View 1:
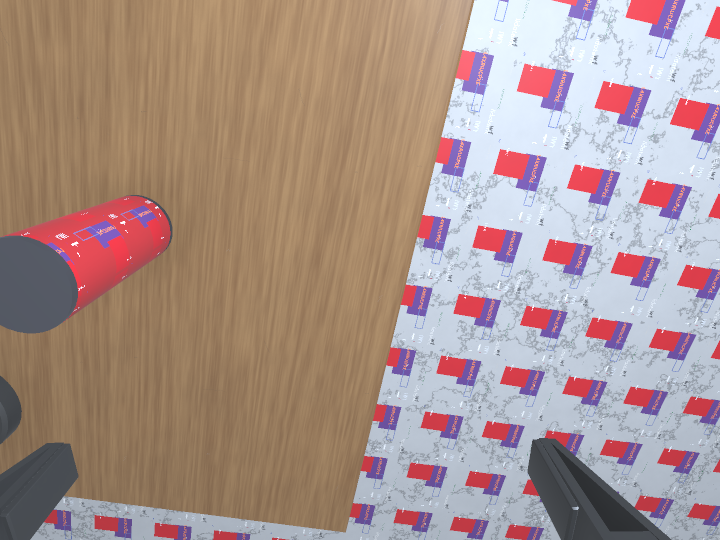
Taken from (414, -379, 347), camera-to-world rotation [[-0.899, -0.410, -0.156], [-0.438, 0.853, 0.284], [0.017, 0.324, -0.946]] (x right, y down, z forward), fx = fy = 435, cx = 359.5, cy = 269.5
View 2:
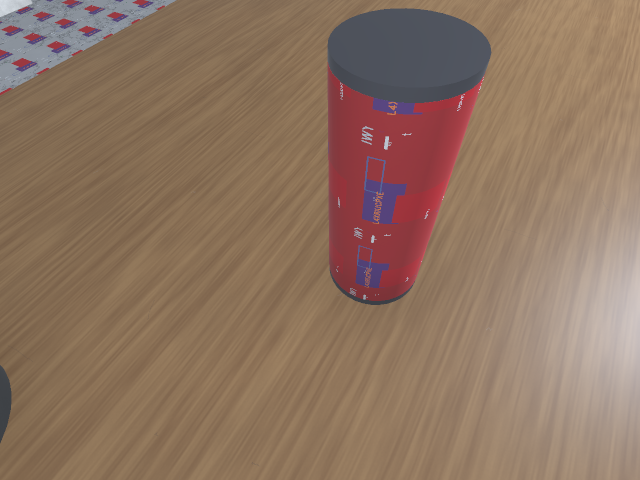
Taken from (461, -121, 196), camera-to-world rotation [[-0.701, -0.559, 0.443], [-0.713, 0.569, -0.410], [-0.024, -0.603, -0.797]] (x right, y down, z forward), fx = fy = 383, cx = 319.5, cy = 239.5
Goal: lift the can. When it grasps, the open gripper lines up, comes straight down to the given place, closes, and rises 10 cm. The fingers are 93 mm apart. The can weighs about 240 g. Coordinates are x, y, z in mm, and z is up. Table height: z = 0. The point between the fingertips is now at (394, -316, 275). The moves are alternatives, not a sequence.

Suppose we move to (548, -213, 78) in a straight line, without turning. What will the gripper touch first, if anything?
The can

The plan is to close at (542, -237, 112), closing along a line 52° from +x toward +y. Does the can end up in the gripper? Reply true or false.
true

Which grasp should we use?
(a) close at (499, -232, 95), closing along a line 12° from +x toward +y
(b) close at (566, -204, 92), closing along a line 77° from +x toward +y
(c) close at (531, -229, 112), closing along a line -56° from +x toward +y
(c)

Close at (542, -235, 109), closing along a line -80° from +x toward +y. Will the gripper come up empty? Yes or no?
No

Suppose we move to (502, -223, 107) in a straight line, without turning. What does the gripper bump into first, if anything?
The can

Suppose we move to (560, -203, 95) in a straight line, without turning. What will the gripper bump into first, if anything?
The can

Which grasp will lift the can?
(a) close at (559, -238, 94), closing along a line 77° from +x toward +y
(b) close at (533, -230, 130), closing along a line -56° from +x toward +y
(b)

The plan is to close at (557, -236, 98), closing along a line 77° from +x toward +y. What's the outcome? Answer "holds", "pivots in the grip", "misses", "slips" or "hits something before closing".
slips

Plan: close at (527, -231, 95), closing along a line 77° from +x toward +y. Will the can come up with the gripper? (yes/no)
yes

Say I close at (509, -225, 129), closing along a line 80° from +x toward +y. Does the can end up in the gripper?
No.

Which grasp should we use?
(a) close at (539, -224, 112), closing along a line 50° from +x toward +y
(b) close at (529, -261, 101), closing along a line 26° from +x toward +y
(a)
